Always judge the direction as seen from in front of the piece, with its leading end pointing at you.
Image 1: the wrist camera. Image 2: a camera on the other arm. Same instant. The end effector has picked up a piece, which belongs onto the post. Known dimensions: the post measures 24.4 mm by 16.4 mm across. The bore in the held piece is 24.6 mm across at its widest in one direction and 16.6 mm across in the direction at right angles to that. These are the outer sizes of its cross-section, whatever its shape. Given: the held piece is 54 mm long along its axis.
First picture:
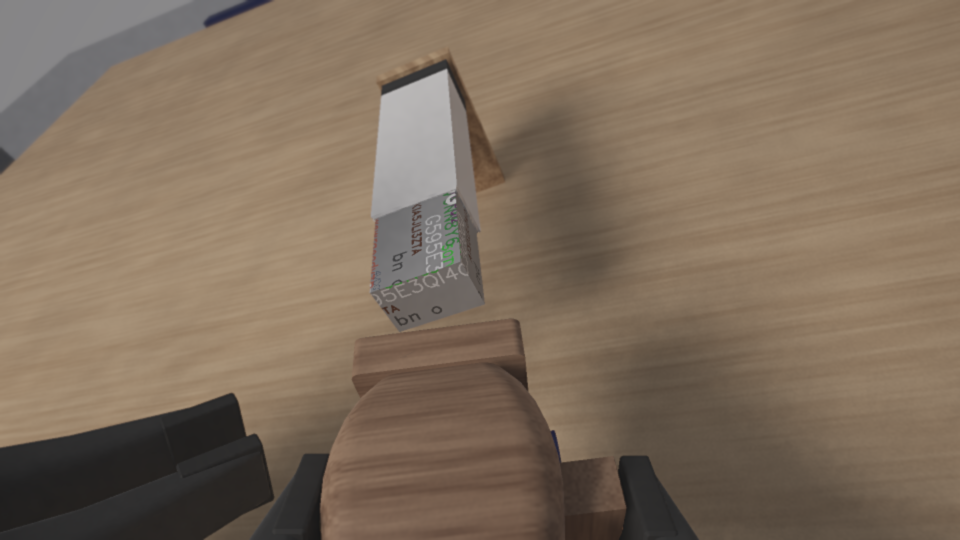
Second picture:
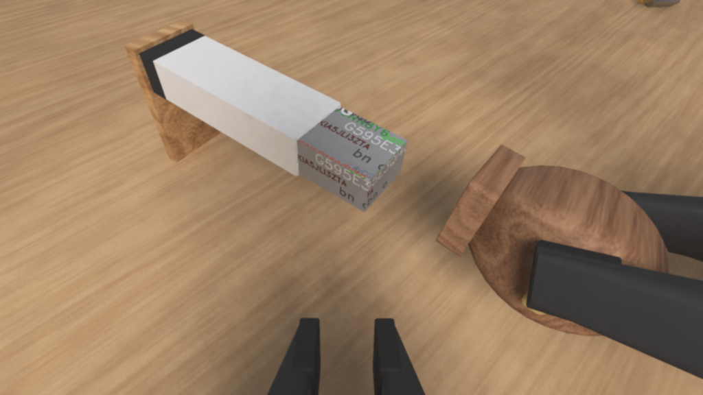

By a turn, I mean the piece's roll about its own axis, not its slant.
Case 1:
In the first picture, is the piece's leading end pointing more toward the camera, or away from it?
away
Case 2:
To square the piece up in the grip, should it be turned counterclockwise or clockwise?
counterclockwise
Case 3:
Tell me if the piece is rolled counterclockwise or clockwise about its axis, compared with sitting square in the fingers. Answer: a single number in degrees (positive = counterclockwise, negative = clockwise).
-7
